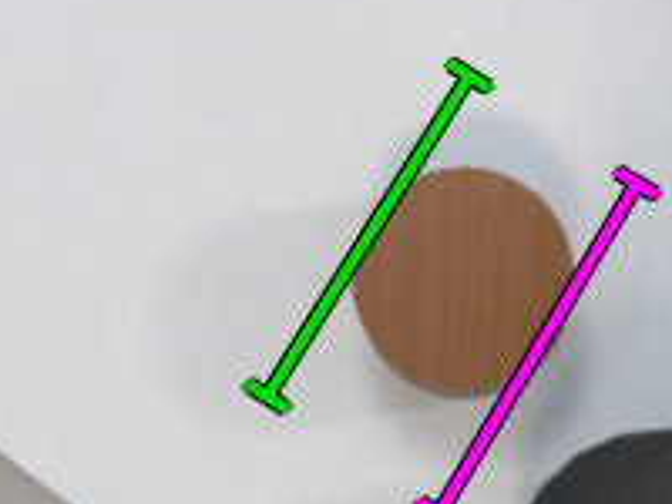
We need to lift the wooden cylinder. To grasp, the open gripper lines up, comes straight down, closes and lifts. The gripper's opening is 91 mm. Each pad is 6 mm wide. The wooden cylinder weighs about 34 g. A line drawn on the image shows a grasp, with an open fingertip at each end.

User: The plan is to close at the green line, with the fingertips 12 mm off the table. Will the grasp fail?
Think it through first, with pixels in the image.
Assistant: Open fingertips: (267, 396) and (469, 75)
Way in: clear.
The fingers overlap it by 15 mm from their tips.
They only catch its edge, so the first finger pushes it aside.
Answer: Yes
